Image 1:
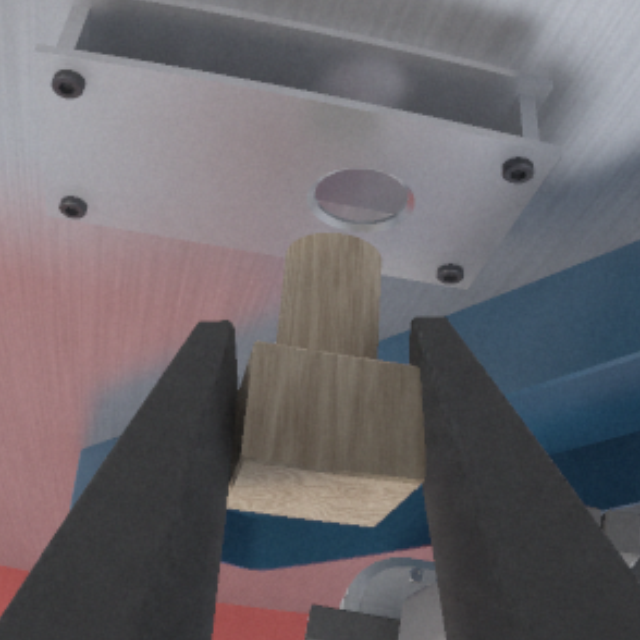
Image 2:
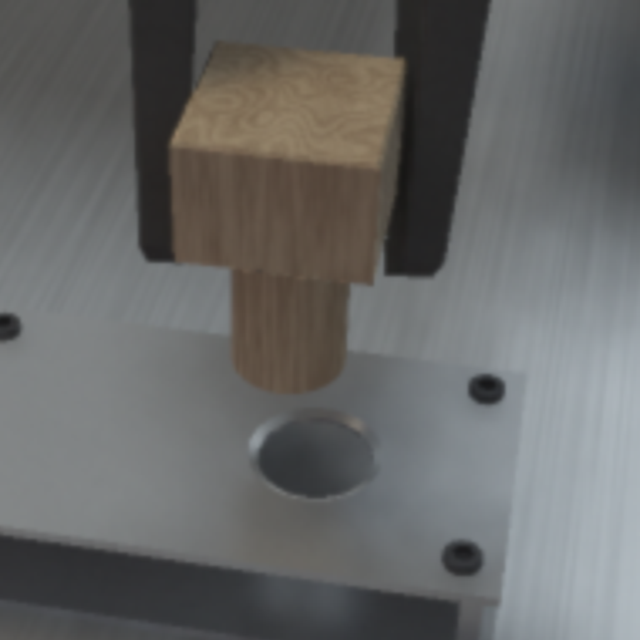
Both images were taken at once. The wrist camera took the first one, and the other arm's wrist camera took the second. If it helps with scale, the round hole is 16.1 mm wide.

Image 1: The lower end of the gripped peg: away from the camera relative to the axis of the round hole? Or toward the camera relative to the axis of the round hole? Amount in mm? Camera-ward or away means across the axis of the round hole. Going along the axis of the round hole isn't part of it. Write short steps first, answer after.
Image 1: tip at x=333, y=259, round hole at x=360, y=201
Image 2: tip at x=288, y=356, round hole at x=315, y=452
Let g be the gap along the axis, d the offset away from image 1's camera, and s the offset to the right in image 1
s ≈ -3.8 mm
In image 1 it looks 9.5 mm out along the axis: 0.8 g + 0.59 d + 0.01 s = 9.5
In image 2 it looks 12.8 mm out along the axis: 0.73 g - 0.69 d + 0.04 s = 12.8
Solving: g = 14.5 mm, d = -3.5 mm
So: Toward, 3.5 mm

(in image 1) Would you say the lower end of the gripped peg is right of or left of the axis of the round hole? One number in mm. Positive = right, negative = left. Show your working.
Tip at x=333, y=259, round hole at x=360, y=201
Gap along the axis ≈ 14.5 mm
Pushed straight in, it lands at x=339, y=187
Its miss has a component of 22.5 px left
Scale that way ≈ 5.87 px/mm
Offset = 22.5 / 5.87 = 3.8 mm
So: -3.8

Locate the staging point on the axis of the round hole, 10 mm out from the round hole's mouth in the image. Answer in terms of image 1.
x=358, y=250

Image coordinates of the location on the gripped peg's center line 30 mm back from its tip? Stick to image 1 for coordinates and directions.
x=320, y=436

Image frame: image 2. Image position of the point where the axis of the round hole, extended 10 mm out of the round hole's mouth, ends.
x=317, y=398

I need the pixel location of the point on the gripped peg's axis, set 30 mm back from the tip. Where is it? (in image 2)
x=292, y=165

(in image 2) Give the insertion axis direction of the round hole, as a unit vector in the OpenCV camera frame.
[-0.01, 0.73, 0.68]

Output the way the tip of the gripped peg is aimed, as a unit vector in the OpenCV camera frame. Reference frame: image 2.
[-0.01, 0.73, 0.68]

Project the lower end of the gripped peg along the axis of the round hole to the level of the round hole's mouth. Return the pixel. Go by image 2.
x=287, y=435
